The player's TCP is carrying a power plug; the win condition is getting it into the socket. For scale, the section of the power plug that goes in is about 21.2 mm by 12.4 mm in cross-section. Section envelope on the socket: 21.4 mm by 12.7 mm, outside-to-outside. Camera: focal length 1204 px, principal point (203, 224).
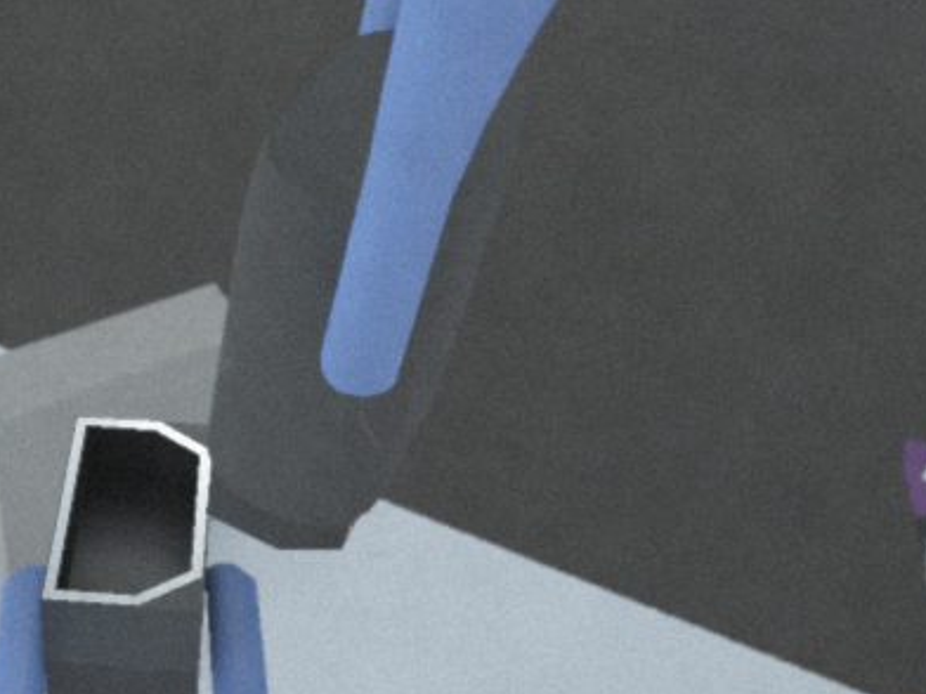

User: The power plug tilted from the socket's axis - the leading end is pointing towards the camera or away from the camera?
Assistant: away

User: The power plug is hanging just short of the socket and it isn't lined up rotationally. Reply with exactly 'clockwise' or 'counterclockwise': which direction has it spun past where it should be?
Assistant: clockwise

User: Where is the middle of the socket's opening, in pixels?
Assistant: (133, 505)

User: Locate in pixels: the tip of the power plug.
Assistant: (312, 466)

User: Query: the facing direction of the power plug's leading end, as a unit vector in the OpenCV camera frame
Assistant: [-0.10, 0.76, 0.64]

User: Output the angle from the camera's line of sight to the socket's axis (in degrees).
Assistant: 41°

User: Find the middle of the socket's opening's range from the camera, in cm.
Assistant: 12.4 cm

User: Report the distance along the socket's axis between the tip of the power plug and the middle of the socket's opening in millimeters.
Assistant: 7.5 mm

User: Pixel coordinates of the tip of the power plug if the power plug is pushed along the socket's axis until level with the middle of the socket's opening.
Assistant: (305, 518)
